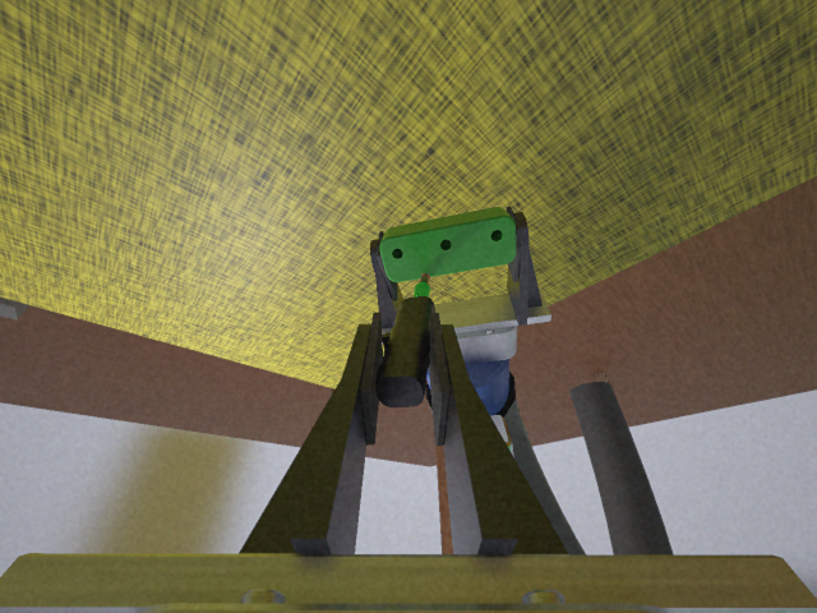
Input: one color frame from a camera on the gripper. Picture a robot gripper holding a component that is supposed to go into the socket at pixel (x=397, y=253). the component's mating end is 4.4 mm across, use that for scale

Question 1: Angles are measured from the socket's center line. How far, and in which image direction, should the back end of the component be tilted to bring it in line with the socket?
5° to the right
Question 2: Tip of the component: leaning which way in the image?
Right
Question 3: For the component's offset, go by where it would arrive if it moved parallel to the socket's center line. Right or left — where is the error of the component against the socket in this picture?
Right
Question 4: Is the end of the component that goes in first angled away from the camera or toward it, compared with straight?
away
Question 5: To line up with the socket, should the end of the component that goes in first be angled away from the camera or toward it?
toward
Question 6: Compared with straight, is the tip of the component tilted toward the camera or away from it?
The tip is tilted 2° away from the camera.
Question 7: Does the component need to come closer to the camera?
Yes.
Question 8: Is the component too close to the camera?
No.
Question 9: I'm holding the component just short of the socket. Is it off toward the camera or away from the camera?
It's off away from the camera.
